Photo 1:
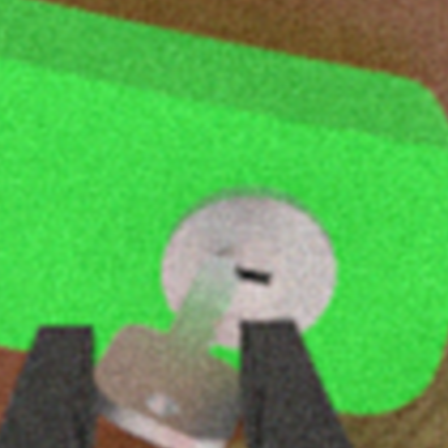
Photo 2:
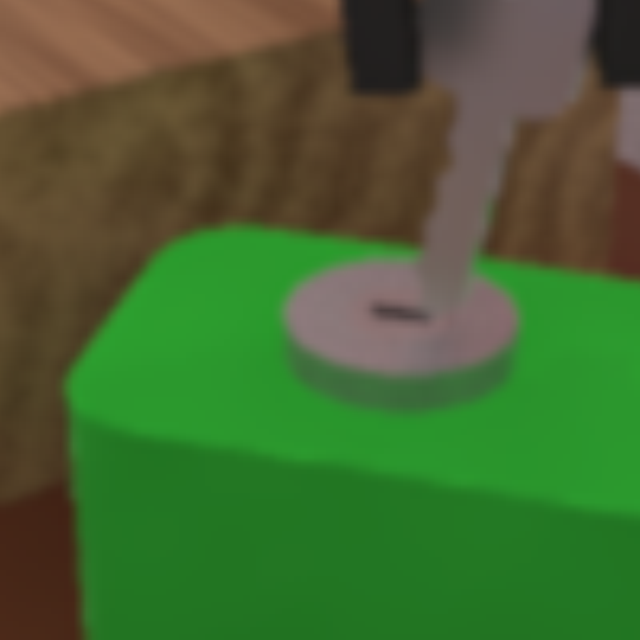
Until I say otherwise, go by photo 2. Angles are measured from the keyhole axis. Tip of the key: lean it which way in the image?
Right
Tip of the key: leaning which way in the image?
Left
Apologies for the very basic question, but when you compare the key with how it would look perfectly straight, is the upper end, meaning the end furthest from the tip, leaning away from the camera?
Yes
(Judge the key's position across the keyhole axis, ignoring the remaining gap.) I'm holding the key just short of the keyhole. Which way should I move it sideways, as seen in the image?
Left.
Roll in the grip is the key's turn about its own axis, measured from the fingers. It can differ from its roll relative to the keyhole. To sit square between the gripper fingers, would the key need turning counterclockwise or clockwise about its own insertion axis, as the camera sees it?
Counterclockwise
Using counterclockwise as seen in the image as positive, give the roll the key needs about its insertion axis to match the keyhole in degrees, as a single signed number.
11
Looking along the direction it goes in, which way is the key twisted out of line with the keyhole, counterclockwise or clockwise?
It's twisted 11° clockwise out of line.
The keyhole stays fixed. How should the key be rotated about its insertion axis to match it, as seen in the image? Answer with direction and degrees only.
counterclockwise 11 degrees
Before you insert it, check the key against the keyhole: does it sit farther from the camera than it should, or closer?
Closer
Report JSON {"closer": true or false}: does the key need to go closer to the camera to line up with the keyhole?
{"closer": false}
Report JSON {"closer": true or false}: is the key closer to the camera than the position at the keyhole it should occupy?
{"closer": true}
